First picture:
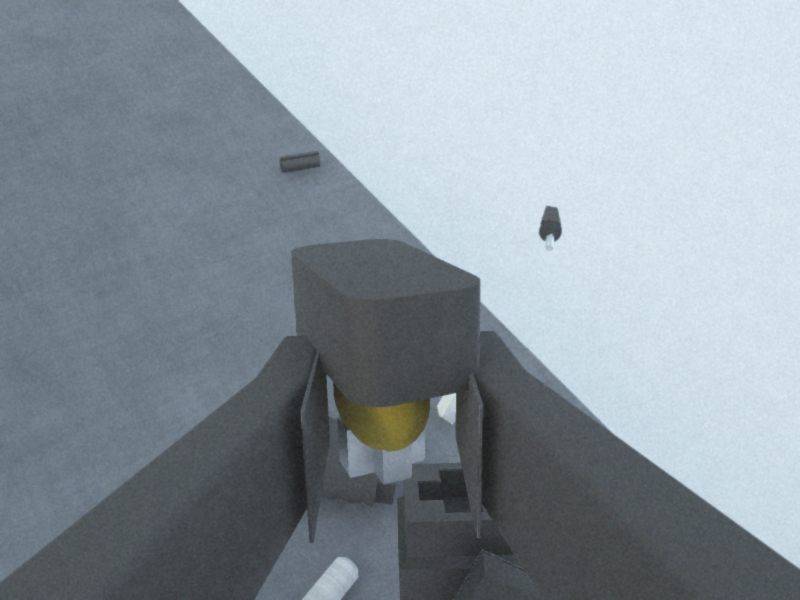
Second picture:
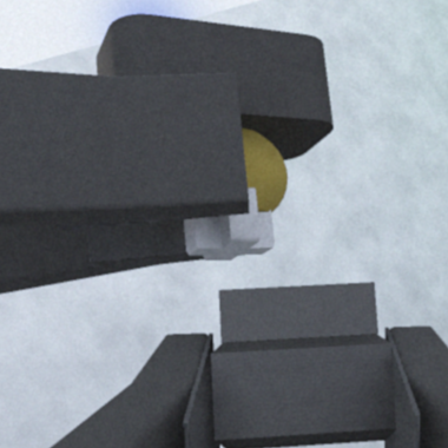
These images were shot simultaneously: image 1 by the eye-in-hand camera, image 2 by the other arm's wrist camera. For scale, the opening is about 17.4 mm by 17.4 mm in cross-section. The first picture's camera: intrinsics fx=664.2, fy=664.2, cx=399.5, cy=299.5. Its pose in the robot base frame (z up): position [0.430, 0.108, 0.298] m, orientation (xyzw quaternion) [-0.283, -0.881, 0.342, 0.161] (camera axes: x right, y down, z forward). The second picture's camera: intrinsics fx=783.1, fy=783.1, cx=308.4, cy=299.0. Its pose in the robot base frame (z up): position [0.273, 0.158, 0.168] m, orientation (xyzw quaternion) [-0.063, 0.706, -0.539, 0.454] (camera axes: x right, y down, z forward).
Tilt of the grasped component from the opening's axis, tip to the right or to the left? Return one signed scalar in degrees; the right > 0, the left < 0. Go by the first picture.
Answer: 0

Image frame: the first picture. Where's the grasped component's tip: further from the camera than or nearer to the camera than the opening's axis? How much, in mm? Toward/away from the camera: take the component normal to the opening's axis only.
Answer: nearer, 10.9 mm

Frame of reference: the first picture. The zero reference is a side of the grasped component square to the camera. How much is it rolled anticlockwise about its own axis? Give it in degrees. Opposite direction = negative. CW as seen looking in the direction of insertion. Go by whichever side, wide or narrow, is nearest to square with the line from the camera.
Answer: 21

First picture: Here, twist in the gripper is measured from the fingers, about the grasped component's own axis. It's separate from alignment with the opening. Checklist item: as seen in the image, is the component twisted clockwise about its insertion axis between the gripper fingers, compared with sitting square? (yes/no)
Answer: No

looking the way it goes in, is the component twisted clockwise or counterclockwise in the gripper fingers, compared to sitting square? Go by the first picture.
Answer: counterclockwise

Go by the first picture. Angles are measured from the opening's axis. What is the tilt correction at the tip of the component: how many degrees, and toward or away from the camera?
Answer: 3° toward the camera

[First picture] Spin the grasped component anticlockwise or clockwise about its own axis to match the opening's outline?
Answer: clockwise

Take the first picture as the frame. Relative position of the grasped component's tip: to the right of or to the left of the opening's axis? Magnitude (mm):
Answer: left, 15.7 mm
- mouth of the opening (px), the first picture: (459, 489)
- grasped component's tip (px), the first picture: (382, 462)
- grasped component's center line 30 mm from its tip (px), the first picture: (378, 316)
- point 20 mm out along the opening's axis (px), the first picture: (459, 402)
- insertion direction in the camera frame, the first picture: [0.02, 0.97, 0.24]
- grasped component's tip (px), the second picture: (231, 251)
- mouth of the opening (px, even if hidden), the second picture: (293, 298)
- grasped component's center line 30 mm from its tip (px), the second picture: (216, 101)
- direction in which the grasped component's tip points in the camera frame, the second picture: [0.11, 0.98, -0.15]
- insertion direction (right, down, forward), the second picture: [0.06, 0.99, -0.15]
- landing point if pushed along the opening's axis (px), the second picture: (234, 315)
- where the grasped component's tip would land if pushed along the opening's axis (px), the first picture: (384, 517)

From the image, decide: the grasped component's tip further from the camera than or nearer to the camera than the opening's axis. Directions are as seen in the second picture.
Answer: further
